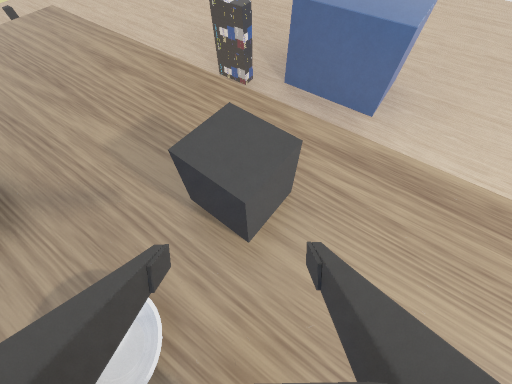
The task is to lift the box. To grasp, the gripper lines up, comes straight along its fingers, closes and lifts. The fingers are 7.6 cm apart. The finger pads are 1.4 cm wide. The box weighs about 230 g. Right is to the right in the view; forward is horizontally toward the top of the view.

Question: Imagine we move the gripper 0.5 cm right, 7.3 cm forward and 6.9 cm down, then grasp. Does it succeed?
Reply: No

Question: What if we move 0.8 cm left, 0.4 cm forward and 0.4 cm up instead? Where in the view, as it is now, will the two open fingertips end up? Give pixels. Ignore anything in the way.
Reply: (155, 245) and (292, 243)

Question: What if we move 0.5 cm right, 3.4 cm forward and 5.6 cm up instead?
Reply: (157, 138) and (331, 135)
